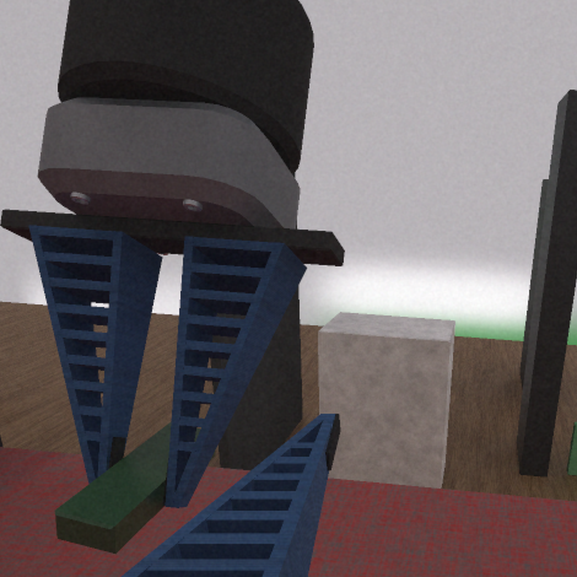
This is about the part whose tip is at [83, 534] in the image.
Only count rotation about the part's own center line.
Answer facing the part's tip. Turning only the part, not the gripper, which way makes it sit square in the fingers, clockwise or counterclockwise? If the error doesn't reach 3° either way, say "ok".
counterclockwise

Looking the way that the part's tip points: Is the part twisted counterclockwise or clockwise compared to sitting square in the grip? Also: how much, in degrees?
counterclockwise, 8.9°
